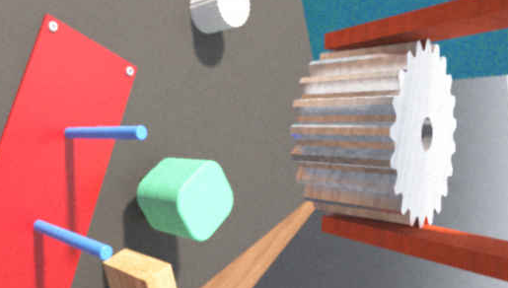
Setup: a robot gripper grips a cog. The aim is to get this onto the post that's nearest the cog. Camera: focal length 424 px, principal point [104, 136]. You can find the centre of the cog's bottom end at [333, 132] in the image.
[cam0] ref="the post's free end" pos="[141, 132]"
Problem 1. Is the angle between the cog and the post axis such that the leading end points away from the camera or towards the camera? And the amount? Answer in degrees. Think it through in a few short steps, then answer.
If it were straight, the cog would be seen about 63° from end-on
It's seen about 65° from end-on
Its back end leans 65 - 63 = 2° away from the camera, so its leading end points towards the camera
So: Towards, 2 deg

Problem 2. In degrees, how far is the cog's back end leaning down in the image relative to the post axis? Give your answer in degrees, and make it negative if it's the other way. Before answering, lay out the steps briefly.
Leading end at [333, 132]
20 mm back along its center line: [414, 134]
If it were straight, that would be at [413, 132]
The difference has a component of 1.8 px down in the image
At about 3.97 px/mm, that's 1.8 / 3.97 = 0.5 mm
Its back end leans asin(0.5 / 20) = 1° that way, so its leading end points up in the image
So: 1
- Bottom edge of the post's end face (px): [141, 139]
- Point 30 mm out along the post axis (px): [189, 132]
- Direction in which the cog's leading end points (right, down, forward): [-0.60, -0.03, 0.80]
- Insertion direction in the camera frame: [-0.57, 0.00, 0.82]
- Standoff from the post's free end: 87.9 mm
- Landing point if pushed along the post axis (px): [140, 133]
